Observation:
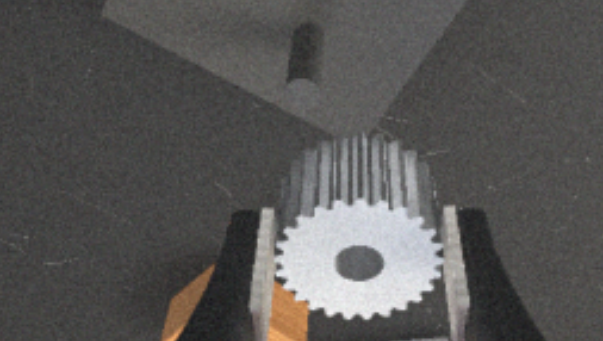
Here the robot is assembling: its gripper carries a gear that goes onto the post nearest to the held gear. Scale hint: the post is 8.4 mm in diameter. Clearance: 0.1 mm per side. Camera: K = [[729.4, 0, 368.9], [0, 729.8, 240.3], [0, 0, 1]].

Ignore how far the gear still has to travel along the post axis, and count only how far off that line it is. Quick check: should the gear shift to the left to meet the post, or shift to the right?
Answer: It should shift to the left.
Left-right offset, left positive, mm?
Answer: -13 mm
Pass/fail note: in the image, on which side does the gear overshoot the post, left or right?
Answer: Right
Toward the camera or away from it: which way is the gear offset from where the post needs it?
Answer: Toward
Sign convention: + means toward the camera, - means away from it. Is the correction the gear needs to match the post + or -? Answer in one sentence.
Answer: The correction is -.
